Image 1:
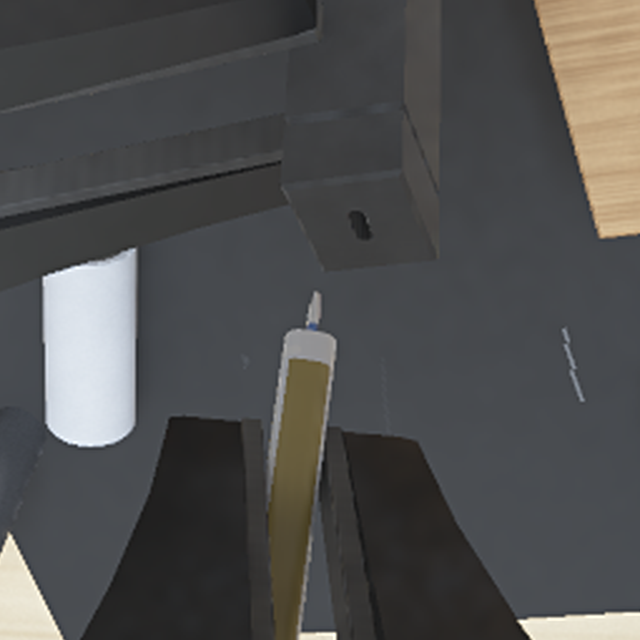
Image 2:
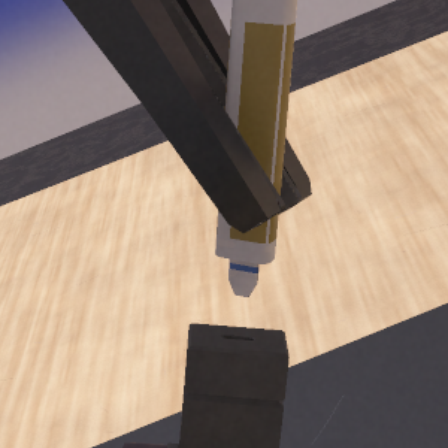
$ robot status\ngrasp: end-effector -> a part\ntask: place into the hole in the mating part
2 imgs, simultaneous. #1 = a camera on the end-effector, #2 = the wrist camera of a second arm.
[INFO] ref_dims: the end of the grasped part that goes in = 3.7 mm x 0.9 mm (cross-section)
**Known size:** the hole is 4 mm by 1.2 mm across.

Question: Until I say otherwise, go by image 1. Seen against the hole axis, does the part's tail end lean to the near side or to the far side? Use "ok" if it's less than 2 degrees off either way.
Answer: ok
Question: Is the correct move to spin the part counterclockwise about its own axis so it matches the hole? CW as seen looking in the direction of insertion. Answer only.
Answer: yes
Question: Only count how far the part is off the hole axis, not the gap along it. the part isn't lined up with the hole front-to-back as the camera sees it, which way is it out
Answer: back, away from the camera
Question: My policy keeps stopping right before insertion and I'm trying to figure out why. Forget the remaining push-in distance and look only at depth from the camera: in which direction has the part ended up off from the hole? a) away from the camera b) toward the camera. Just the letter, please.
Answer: a
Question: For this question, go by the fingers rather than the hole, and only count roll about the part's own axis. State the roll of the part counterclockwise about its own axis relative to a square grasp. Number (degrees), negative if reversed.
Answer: 1
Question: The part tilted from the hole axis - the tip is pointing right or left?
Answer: right
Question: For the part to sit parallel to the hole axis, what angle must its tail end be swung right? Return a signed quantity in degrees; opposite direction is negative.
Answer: 4
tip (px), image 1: [315, 298]
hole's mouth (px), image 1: [360, 226]
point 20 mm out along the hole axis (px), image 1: [352, 452]
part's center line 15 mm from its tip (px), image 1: [292, 471]
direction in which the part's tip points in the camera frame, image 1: [0.21, -0.81, 0.55]
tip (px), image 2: [241, 295]
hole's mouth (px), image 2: [237, 337]
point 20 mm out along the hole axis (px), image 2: [252, 179]
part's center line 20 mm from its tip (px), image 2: [254, 131]
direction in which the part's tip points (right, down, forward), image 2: [-0.02, 0.93, 0.37]
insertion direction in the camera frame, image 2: [-0.05, 0.95, 0.31]
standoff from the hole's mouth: 6 mm
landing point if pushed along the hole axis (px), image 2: [236, 346]
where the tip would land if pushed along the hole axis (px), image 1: [319, 229]
